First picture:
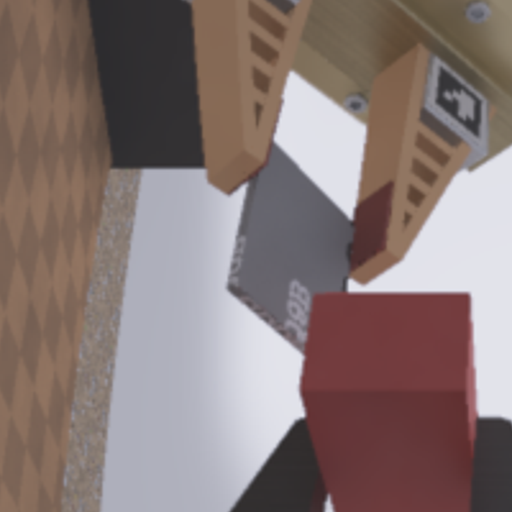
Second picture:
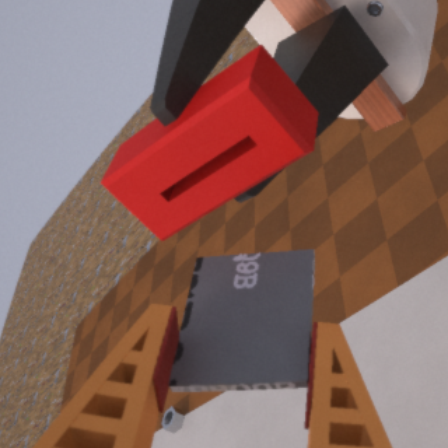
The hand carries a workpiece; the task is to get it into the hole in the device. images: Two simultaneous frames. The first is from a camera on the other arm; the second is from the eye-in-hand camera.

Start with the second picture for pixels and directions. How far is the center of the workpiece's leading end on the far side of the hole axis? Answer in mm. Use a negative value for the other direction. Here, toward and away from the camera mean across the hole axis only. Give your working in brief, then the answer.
The second picture: leading end at (255, 256), hole at (206, 170)
The first picture: leading end at (284, 334), hole at (400, 382)
Let g be the gap along the axis, d the offset away from the second picture's camera, and s the offset to the right in the second picture
s ≈ 13.8 mm
In the second picture it looks 13.2 mm out along the axis: 0.6 g + 0.8 d - 0.07 s = 13.2
In the first picture it looks 5.5 mm out along the axis: 0.8 g - 0.52 d + 0.29 s = 5.5
Solving: g = 9.0 mm, d = 11.0 mm
Answer: 11.0

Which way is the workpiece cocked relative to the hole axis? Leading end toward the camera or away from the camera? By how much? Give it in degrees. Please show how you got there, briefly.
Leading end at (255, 256)
30 mm back along its center line: (238, 378)
If it were straight, that would be at (234, 375)
The difference has a component of 1.2 px away from the camera
At about 3.49 px/mm, that's 1.2 / 3.49 = 0.3 mm
Its tail end leans asin(0.3 / 30) = 1° that way, so its leading end points toward the camera
Answer: toward, 1°

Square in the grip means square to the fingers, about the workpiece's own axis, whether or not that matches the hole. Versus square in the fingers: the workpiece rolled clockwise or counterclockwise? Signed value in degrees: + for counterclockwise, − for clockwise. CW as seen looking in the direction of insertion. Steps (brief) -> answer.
Across its leading end, its midline runs from (198, 260) to (314, 252)
Square in the fingers, that would run from (196, 251) to (315, 261)
So it's rolled about 12° counterclockwise
Answer: 12

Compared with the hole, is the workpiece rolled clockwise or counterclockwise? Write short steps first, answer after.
Across its leading end, its midline runs from (198, 260) to (314, 252)
Matched to the hole, that would run from (212, 280) to (302, 230)
So it's rolled about 29° clockwise
Answer: clockwise
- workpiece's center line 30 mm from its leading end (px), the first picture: (306, 189)
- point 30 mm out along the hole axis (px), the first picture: (415, 226)
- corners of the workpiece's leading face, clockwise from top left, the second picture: (197, 256), (313, 248), (315, 256), (199, 264)
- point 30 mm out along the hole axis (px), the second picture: (172, 274)
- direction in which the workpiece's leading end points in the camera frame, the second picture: [-0.02, -0.63, 0.77]
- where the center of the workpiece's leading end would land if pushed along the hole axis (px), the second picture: (260, 228)
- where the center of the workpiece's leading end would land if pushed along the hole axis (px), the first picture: (276, 383)

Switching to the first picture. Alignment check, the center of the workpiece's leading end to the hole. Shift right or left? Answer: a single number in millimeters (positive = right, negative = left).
17.2
